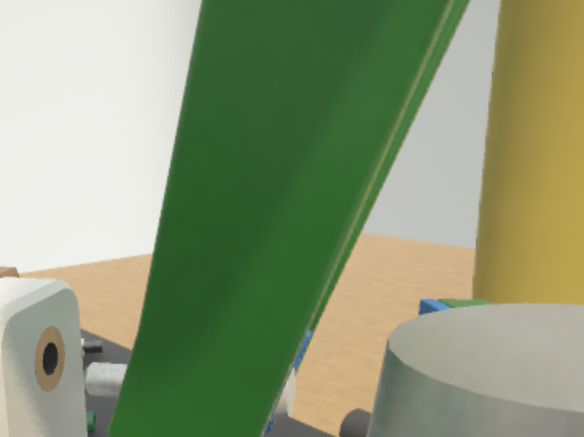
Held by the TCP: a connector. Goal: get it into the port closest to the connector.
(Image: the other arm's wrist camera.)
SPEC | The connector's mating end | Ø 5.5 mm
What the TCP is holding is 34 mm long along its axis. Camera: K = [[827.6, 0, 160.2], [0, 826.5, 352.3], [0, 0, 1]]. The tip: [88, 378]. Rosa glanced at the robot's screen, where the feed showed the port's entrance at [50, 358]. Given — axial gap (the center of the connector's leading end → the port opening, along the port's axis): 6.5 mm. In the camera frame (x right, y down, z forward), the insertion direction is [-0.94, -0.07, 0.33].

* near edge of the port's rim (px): [42, 358]
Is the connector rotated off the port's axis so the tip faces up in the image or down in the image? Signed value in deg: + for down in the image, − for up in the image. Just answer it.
0.9
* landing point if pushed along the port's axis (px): [53, 375]
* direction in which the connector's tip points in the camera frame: [-0.95, -0.05, 0.32]
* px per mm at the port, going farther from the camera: 2.7
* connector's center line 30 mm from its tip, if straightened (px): [263, 393]
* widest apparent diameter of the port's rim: 34 px
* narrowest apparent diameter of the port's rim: 15 px
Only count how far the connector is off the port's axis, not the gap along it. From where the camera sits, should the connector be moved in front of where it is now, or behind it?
in front
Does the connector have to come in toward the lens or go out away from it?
in
